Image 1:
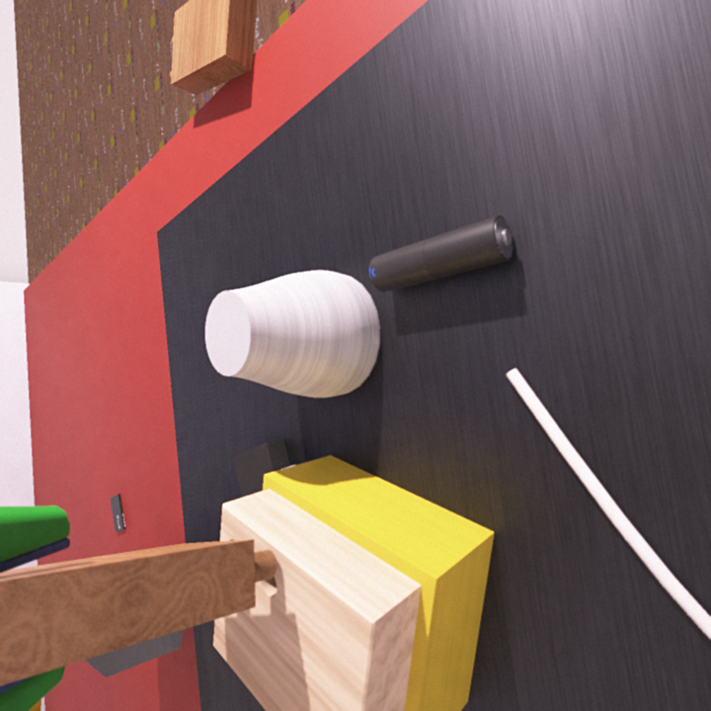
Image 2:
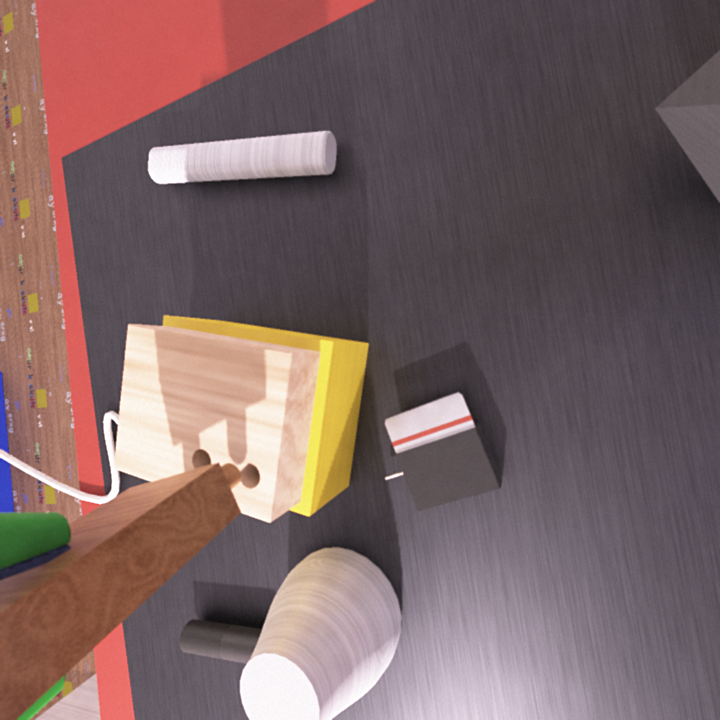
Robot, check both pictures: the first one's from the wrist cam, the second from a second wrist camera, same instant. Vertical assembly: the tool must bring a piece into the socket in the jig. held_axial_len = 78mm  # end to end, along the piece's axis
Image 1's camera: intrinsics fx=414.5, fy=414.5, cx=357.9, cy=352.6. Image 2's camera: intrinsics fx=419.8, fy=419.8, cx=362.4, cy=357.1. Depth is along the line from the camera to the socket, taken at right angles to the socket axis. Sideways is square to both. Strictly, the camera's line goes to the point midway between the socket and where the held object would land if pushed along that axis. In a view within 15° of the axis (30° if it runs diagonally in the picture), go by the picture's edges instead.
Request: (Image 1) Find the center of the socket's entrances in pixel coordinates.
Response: (250, 566)
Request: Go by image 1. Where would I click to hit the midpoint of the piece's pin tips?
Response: (250, 563)
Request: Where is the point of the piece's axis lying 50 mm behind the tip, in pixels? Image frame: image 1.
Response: (68, 603)
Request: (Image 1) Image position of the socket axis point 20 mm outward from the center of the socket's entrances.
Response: (192, 593)
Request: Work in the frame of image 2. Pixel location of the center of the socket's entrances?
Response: (225, 468)
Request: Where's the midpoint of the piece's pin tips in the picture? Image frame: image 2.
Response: (210, 479)
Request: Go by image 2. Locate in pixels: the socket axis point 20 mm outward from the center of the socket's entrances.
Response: (180, 486)
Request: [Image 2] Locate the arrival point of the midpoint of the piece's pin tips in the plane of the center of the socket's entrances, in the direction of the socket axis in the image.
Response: (215, 477)
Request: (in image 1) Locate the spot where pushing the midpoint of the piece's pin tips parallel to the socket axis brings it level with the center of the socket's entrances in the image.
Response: (257, 560)
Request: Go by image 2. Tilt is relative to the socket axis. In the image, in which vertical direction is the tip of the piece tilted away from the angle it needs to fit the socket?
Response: Up
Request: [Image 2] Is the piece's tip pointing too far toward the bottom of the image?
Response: No
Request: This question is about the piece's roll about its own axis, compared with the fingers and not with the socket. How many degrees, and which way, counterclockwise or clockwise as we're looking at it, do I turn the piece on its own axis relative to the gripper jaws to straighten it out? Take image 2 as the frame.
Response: 25 degrees clockwise
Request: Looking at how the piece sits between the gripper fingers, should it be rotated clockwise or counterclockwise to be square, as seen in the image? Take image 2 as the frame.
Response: Clockwise
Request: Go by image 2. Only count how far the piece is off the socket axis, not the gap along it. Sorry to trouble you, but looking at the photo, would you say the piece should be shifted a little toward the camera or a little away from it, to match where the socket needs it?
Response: toward
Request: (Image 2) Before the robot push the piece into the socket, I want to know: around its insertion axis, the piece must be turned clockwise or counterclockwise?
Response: Clockwise
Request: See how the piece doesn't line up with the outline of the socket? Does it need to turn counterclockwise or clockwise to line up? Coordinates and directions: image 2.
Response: clockwise
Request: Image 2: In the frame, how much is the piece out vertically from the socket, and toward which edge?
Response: 1.5 mm, toward the bottom edge
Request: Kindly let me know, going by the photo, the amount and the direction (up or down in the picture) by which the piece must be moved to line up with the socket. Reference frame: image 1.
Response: Down, 0.7 mm
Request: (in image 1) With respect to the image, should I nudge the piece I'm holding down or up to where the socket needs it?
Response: down
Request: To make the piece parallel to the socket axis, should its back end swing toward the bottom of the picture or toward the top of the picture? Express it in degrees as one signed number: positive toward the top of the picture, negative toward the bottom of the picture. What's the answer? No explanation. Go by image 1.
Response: -10
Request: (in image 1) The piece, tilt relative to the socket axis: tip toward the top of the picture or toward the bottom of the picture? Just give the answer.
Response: Down
